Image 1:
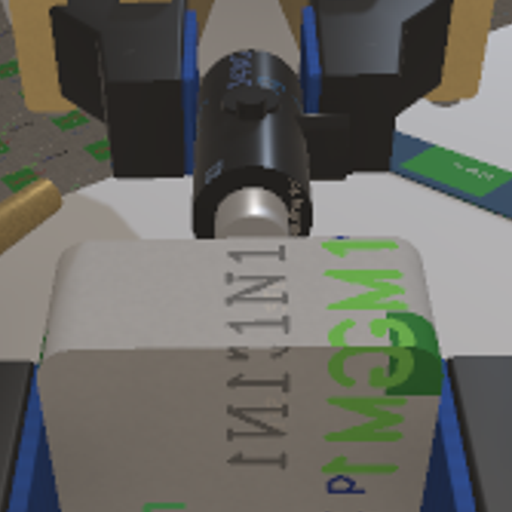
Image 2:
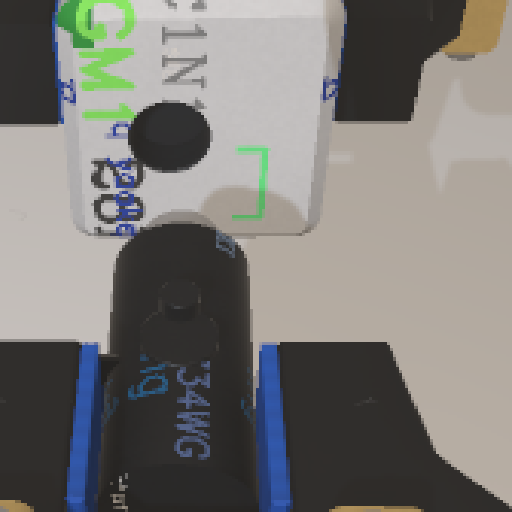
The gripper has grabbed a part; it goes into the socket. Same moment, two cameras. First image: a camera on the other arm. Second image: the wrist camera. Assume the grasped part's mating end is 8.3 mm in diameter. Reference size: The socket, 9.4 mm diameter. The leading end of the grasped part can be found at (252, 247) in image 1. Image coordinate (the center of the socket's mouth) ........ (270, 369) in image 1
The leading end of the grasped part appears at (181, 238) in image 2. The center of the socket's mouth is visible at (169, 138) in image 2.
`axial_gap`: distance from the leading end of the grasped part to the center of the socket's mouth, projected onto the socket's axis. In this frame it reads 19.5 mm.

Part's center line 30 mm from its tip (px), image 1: (249, 118)
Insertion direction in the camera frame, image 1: [-0.05, 0.71, -0.70]
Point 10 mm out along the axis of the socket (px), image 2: (168, 187)
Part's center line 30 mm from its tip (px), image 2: (178, 463)
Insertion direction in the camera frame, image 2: [0.06, -0.72, 0.69]
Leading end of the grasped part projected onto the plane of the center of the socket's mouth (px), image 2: (182, 136)
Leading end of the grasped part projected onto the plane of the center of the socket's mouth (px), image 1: (254, 367)
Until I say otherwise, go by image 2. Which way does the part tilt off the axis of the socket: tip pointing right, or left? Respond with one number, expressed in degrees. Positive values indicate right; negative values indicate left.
0
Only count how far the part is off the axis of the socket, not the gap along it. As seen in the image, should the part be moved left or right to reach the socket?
Left
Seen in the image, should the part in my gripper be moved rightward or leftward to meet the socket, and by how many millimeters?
Leftward, 1.5 mm
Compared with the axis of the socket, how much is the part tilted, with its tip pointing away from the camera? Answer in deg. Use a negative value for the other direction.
-3
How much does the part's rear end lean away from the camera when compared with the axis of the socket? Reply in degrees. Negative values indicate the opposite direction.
3
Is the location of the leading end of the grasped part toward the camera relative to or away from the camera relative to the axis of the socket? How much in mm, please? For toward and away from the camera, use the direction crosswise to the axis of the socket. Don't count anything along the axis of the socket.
Toward, 0.2 mm
